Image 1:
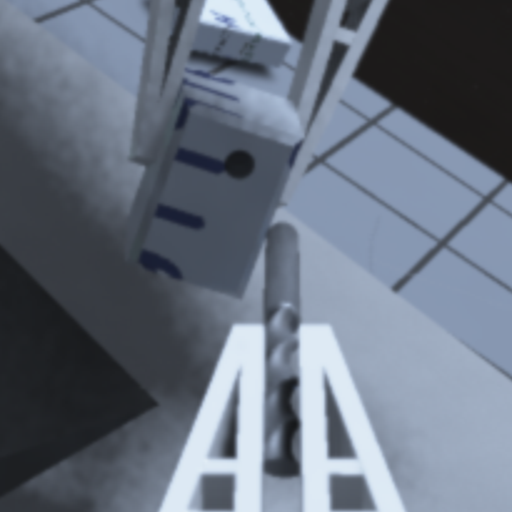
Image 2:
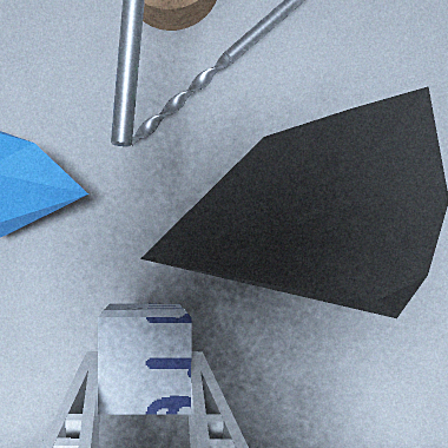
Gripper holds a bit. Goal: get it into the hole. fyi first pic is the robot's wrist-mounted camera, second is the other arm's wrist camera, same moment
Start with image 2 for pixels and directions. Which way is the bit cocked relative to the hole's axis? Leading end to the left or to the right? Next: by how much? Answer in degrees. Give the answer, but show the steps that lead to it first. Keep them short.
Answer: Leading end at [121, 145]
20 mm back along its center line: [130, 32]
If it were straight, that would be at [121, 32]
The difference has a component of 9.7 px to the right
At about 5.56 px/mm, that's 9.7 / 5.56 = 1.7 mm
Its rear end leans asin(1.7 / 20) = 5° that way, so its leading end points to the left
Answer: 5 degrees left
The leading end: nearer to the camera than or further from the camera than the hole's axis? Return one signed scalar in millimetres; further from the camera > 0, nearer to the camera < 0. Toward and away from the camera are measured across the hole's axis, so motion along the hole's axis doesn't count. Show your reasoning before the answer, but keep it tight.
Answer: Image 2: leading end at [121, 145], hole at [137, 308]
Image 1: leading end at [282, 236], hole at [239, 164]
Let g be the gap along the axis, d the offset away from image 2's camera, and s the offset to the right in image 2
s ≈ -3.1 mm
In image 2 it looks 29.7 mm out along the axis: 1.0 g + 0.06 d = 29.7
In image 1 it looks 9.3 mm out along the axis: 0.31 g + 0.84 d - 0.44 s = 9.3
Solving: g = 29.8 mm, d = -1.5 mm
Answer: -1.5
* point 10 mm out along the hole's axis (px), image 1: [243, 188]
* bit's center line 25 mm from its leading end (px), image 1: [282, 309]
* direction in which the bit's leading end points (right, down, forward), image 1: [0.04, -0.32, 0.95]
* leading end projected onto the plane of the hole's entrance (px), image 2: [121, 309]
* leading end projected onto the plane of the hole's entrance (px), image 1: [265, 159]
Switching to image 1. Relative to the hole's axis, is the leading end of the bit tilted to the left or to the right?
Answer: right
